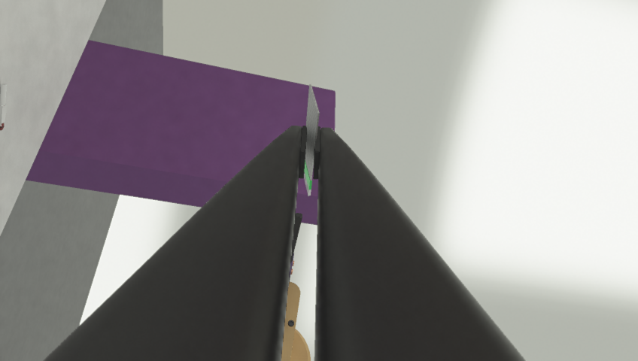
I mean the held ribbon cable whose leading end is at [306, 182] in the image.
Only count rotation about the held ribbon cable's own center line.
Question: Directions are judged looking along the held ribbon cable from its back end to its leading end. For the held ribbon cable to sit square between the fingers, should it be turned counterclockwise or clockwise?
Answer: clockwise
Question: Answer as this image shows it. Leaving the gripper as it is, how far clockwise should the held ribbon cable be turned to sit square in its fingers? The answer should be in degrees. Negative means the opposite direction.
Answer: 15
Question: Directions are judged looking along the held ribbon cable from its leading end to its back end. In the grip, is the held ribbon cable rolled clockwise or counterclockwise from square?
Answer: clockwise
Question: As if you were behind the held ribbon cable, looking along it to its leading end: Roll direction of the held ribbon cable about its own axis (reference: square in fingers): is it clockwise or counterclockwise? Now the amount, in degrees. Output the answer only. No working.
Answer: counterclockwise, 15 degrees
